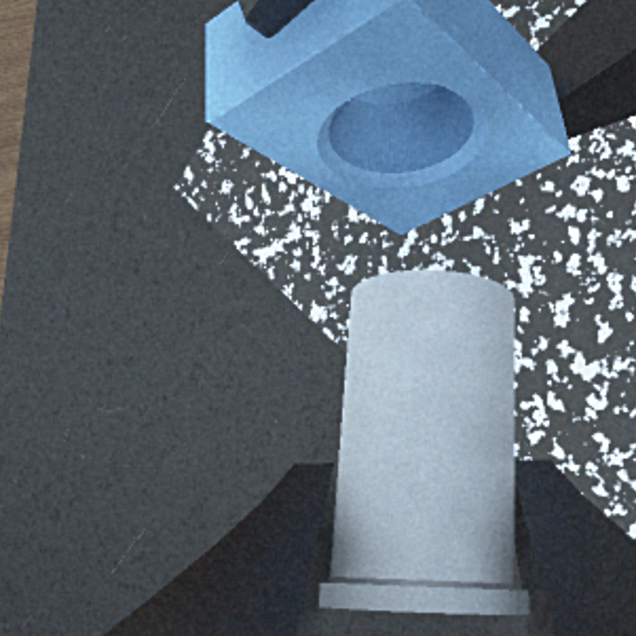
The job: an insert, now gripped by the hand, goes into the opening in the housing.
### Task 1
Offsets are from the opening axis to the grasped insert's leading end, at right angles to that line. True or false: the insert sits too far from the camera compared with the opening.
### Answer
False
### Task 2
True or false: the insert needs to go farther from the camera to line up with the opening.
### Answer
True
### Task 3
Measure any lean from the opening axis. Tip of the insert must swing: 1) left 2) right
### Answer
1
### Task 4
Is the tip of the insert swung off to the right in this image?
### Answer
Yes.
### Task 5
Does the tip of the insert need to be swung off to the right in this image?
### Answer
No.
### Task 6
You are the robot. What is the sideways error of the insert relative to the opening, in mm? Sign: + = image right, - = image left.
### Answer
+0.9 mm
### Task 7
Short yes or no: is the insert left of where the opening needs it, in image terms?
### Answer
No
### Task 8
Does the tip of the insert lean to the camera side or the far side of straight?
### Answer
It leans to the camera side, by 6°.
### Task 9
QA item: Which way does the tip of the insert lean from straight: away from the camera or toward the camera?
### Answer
The tip leans 6° toward the camera.
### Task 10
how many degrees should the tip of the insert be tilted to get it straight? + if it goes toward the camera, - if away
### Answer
-6°
